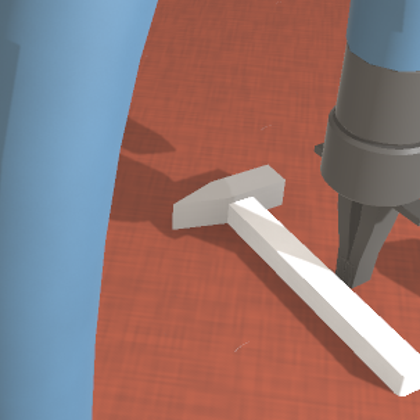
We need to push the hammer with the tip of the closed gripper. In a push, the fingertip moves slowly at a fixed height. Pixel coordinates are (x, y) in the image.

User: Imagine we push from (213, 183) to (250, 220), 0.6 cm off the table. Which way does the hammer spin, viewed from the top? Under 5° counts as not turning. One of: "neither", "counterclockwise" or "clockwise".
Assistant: neither
